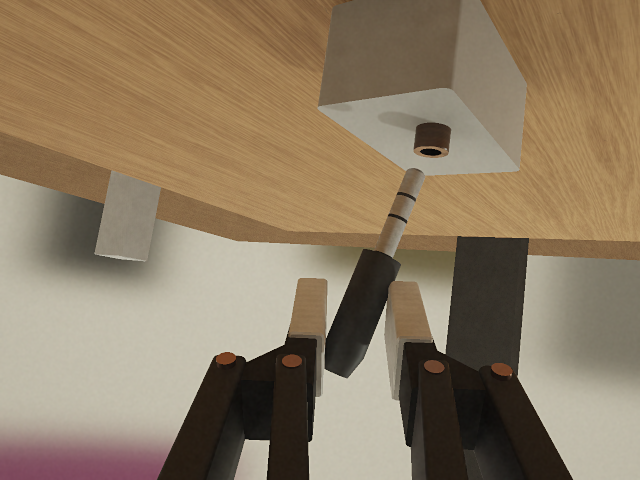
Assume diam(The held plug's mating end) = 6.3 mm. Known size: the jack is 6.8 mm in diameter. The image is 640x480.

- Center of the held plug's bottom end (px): [416, 171]
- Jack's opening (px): [430, 152]
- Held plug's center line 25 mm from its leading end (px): [387, 242]
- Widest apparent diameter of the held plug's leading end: 14 px
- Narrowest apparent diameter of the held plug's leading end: 5 px
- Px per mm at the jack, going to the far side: 1.0
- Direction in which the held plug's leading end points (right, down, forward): [0.39, -0.91, 0.15]
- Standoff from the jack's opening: 6.5 mm
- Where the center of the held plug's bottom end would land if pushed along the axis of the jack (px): [419, 151]
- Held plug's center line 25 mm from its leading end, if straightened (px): [407, 248]
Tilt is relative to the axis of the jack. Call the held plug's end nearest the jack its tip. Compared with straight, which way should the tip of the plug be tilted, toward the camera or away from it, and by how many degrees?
Toward the camera, 4°
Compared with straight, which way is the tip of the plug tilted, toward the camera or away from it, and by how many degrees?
Away from the camera, 4°
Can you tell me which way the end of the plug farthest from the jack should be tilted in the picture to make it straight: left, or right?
Right
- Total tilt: 15 degrees
